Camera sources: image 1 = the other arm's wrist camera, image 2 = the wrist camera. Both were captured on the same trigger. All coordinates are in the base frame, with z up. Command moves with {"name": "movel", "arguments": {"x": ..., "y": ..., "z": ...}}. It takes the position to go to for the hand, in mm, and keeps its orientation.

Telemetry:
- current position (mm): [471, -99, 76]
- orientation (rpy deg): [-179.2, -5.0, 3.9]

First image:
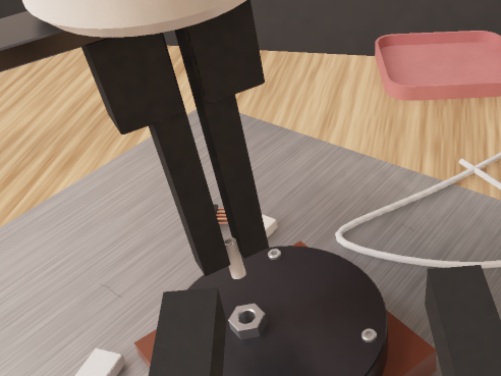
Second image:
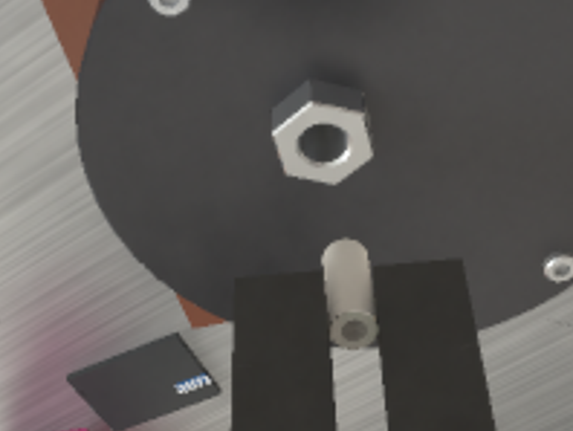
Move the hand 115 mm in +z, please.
{"name": "movel", "arguments": {"x": 471, "y": -99, "z": 191}}
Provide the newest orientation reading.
[-179.2, -5.0, 3.9]
